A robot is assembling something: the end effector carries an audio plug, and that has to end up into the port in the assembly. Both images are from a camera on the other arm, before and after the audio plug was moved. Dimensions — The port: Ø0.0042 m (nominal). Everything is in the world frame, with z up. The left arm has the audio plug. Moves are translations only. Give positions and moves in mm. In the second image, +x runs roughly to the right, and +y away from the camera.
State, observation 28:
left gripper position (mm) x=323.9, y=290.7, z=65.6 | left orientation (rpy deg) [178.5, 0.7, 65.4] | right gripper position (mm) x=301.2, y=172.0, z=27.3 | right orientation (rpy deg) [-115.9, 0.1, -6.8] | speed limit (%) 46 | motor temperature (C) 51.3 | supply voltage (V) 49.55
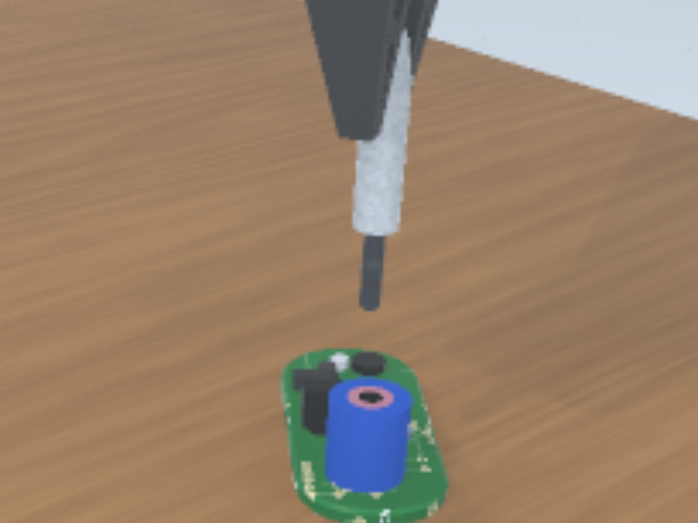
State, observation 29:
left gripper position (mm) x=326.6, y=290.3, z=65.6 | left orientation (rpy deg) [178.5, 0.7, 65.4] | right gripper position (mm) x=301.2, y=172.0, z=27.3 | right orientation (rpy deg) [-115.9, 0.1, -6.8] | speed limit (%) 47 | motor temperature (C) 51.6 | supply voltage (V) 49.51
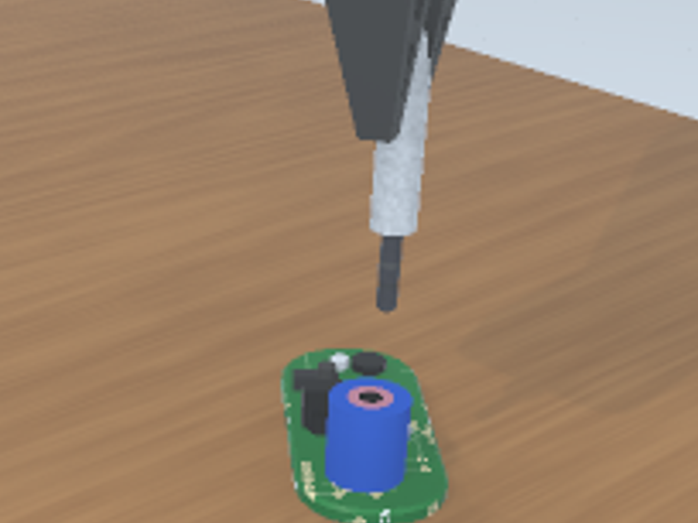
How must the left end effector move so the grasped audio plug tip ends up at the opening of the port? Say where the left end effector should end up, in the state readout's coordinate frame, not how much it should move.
x=325.4, y=291.6, z=48.5

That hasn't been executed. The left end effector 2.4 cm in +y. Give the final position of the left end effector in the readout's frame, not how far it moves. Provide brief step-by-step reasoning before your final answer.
Now at x=326.6, y=290.3, z=65.6
Move by x=0.0, y=24.0, z=0.0
x: 326.6 + 0.0 = 326.6
y: 290.3 + 24.0 = 314.3
z: 65.6 + 0.0 = 65.6
Answer: x=326.6, y=314.3, z=65.6

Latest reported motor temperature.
51.6 C

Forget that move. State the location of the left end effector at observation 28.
x=323.9, y=290.7, z=65.6
